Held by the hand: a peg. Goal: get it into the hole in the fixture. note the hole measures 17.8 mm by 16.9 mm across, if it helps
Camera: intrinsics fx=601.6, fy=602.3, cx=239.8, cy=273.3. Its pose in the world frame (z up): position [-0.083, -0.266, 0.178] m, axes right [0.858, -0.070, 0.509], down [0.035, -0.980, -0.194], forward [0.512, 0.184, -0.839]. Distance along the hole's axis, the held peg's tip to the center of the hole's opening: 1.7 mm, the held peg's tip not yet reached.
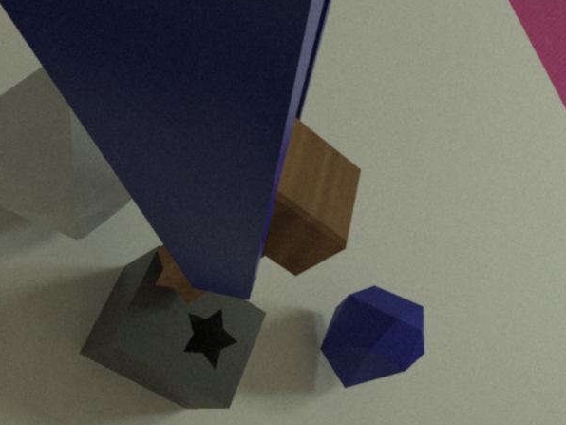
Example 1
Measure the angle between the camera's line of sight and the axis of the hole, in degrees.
28°

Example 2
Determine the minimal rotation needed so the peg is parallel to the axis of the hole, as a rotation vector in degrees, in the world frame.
[10, -6, 0]

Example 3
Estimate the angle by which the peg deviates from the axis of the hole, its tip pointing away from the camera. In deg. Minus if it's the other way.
-8

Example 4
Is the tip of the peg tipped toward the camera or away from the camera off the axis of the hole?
Toward

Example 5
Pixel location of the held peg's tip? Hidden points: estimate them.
[178, 273]

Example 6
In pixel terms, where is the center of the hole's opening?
[209, 336]

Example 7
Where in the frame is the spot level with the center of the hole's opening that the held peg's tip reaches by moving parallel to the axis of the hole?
[176, 275]

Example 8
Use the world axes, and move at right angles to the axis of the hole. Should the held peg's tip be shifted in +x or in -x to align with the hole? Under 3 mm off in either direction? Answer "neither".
+x

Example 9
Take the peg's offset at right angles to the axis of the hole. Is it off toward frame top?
Yes

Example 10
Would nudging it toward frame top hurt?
Yes

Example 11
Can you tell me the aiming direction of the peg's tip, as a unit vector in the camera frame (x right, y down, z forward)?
[-0.57, 0.35, 0.74]

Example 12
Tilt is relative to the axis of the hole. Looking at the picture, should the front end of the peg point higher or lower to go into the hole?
higher

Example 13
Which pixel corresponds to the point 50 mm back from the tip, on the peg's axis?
[293, 192]

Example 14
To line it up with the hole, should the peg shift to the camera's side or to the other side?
the other side

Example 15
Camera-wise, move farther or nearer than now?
Farther
